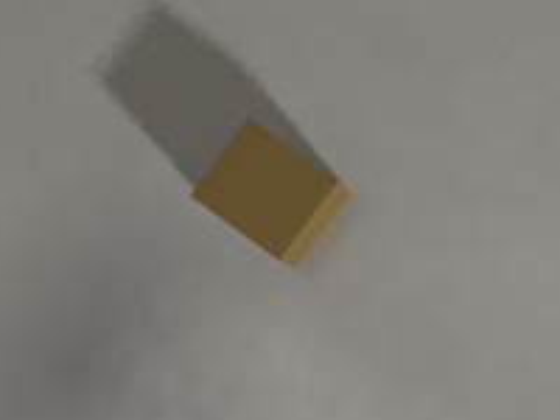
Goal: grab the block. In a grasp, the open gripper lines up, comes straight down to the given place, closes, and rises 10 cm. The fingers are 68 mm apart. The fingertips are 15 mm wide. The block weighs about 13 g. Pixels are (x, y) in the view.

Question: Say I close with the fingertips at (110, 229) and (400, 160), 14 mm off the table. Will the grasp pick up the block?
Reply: Yes
